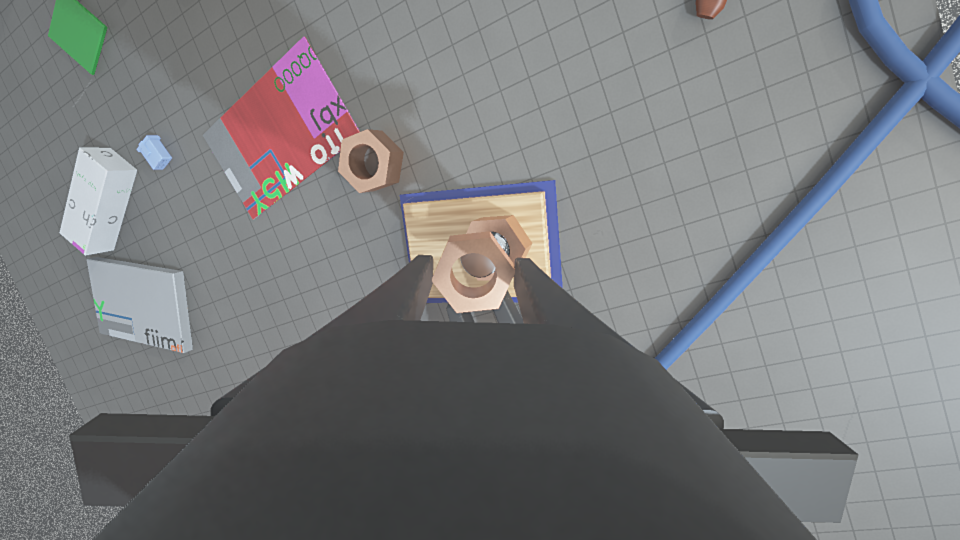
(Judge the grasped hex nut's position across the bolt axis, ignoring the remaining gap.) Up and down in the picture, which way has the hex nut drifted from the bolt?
Down
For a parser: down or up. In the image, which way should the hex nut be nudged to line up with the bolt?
up
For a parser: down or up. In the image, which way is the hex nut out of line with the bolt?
down
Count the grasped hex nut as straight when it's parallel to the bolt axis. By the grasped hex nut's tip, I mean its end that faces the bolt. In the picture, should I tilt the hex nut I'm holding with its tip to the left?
No
